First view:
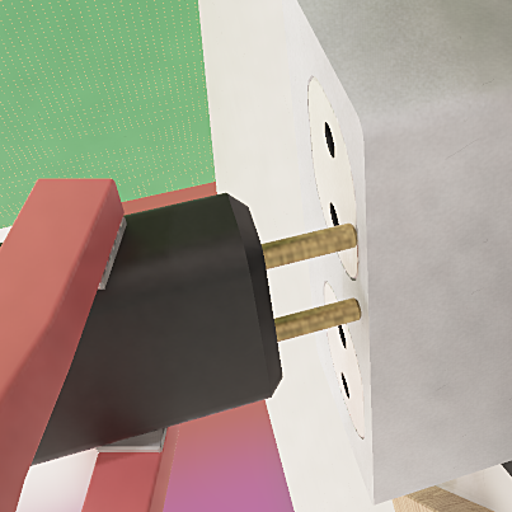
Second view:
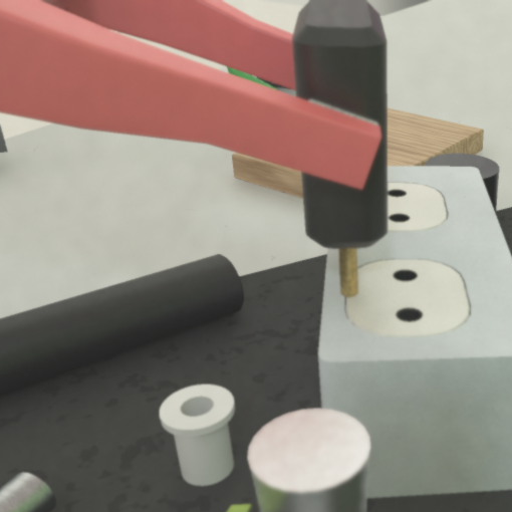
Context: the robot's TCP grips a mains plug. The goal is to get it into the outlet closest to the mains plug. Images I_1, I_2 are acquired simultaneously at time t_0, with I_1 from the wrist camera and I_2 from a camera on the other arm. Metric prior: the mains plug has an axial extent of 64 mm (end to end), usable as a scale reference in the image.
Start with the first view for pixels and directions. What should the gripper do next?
Move the mains plug 17.2 mm up in the image and 3.1 mm away from the camera. Then push it straight in.
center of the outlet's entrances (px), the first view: x=332, y=181
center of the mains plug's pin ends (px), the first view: x=356, y=272
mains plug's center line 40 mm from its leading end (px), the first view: x=129, y=331
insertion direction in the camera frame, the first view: [0.94, -0.23, 0.24]
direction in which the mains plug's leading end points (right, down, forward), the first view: [0.94, -0.23, 0.24]
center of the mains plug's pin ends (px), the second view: x=349, y=275
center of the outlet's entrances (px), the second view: x=407, y=294
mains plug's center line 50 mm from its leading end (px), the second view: x=341, y=78
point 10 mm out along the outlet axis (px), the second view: x=407, y=258
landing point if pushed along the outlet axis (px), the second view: x=349, y=275
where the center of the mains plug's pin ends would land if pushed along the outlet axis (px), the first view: x=357, y=272

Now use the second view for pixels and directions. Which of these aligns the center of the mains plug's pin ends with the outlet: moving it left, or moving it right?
right

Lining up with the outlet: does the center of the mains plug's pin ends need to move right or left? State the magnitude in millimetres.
right, 14.5 mm

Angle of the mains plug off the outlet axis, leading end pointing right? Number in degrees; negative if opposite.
0
